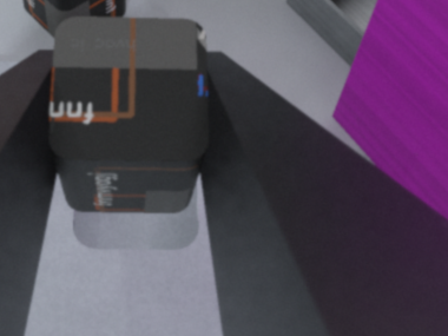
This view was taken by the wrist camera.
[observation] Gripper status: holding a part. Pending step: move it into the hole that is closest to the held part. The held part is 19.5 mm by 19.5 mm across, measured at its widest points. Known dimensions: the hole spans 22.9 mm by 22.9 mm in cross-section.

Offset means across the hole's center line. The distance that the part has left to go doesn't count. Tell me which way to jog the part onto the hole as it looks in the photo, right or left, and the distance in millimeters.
Right, 1.3 millimeters
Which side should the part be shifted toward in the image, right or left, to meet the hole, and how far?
Right, 1.3 mm
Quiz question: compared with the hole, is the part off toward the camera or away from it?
Toward it
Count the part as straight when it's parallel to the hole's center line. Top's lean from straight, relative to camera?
13° toward the camera.
